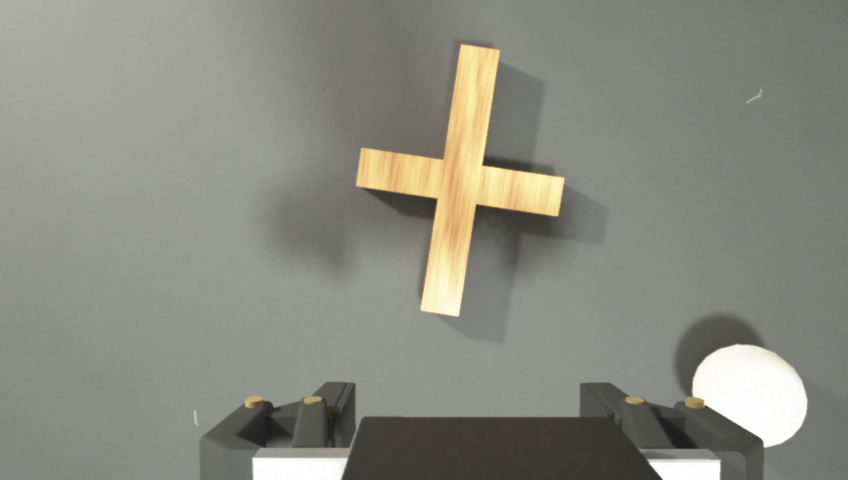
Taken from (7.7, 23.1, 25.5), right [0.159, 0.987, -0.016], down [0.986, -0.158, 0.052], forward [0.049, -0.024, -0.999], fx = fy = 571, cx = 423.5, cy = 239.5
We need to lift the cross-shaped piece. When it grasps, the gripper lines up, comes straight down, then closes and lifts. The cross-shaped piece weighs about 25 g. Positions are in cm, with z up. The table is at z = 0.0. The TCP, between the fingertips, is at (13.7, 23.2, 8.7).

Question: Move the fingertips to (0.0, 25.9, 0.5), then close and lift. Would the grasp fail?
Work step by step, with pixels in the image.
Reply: Open fingertips: (390, 23) and (546, 21)
Their height above the table: 0.5 cm
Way in: clear.
Between the pads: nothing. They close 0.5 cm to the side of it.
Answer: Yes

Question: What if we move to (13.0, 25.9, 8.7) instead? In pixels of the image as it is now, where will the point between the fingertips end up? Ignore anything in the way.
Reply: (551, 369)

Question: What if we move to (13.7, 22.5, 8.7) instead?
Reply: (443, 410)

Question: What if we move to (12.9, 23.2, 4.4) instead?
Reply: (457, 346)

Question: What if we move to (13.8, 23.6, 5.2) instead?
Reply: (472, 374)

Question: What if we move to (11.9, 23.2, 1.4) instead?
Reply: (450, 306)

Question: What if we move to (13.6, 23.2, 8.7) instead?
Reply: (466, 402)

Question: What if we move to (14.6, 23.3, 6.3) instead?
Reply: (469, 407)

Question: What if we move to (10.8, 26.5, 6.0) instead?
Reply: (546, 283)
